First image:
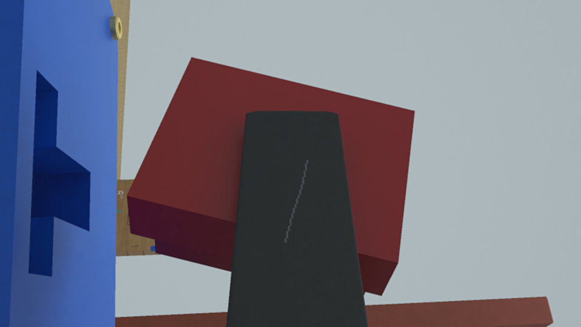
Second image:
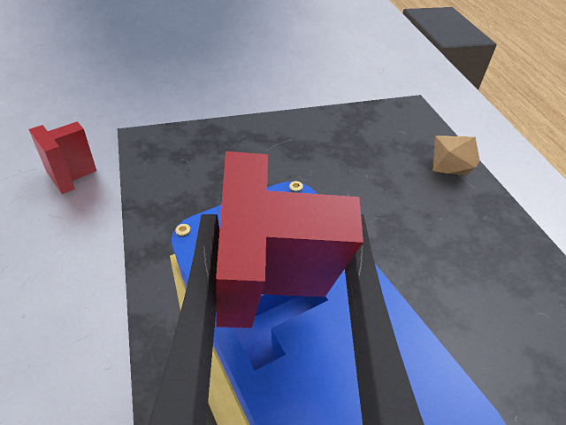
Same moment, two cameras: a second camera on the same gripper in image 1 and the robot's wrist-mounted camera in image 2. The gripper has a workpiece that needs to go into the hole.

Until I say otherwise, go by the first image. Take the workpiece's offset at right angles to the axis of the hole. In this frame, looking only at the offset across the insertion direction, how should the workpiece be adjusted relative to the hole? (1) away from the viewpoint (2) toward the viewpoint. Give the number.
1
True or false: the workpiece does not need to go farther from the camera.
False
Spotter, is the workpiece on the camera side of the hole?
Yes
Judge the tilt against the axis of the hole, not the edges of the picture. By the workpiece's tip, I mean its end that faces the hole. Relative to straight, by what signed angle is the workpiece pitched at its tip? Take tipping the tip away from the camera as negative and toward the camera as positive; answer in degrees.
-3°
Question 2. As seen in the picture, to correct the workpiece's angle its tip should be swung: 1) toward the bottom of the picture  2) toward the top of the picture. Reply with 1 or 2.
1
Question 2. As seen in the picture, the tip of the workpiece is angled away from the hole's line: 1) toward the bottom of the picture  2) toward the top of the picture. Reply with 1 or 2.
2
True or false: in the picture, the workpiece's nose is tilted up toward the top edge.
True
